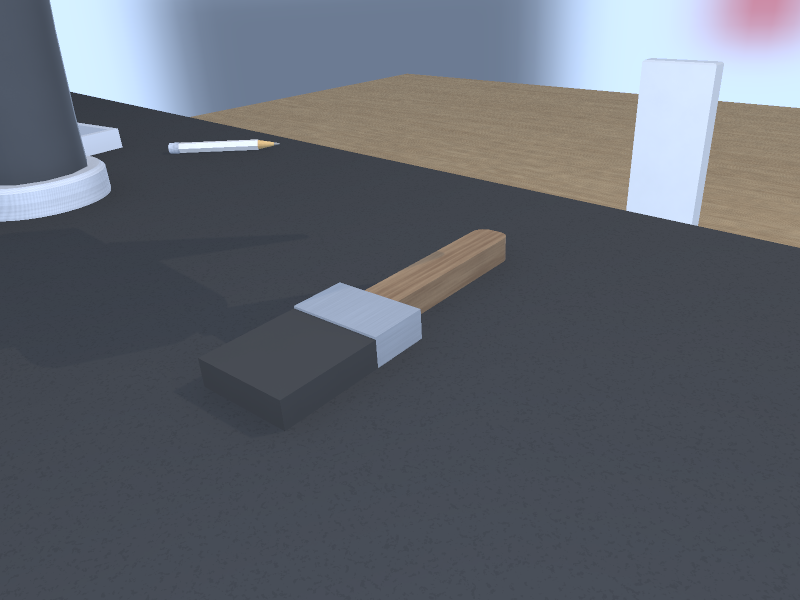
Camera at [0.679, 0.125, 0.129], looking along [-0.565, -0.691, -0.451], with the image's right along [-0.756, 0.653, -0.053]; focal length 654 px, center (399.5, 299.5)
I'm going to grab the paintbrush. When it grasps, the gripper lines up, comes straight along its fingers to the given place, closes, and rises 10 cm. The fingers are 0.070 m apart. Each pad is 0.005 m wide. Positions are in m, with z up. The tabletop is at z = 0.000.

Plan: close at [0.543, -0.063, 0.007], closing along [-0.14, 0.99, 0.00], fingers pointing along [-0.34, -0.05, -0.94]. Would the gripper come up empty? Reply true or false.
false
